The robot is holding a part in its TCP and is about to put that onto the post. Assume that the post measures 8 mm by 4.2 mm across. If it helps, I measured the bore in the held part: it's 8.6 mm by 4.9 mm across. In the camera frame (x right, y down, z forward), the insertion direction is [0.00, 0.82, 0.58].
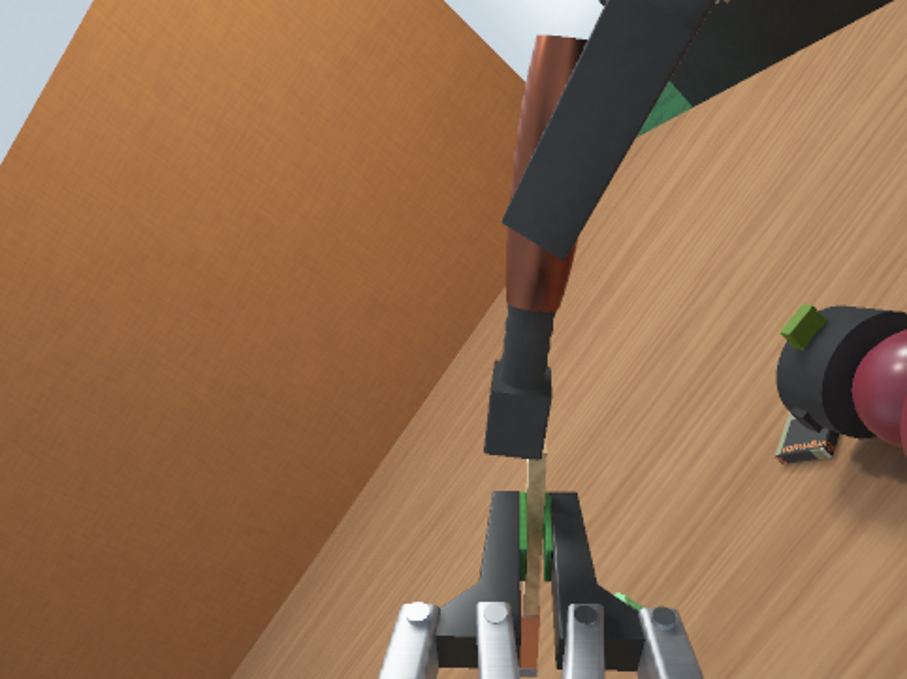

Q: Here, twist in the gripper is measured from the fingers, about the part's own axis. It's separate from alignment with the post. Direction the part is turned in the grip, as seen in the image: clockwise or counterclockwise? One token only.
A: counterclockwise
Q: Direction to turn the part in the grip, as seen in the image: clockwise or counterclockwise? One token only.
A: clockwise
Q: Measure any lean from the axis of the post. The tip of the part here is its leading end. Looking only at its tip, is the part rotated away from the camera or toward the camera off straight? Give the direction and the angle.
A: Toward the camera, 1.7°
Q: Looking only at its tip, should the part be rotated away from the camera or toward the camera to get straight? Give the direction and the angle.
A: Away from the camera, 1.7°
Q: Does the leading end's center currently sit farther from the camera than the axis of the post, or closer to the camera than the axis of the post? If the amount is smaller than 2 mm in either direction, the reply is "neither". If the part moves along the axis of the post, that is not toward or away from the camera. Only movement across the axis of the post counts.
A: closer
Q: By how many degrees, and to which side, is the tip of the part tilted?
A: 6.0° to the left
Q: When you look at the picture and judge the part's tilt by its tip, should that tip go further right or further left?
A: The tip should go further right.
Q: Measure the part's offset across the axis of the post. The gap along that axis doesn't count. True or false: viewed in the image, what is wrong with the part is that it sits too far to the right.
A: False
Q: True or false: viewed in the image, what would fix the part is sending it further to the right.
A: True
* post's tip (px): (537, 443)
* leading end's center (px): (513, 439)
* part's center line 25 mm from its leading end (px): (530, 321)
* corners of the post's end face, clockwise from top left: (528, 434), (545, 435), (547, 452), (528, 452)
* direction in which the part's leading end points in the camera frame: [-0.11, 0.83, 0.55]
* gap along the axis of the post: 0.8 cm
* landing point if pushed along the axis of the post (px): (512, 472)
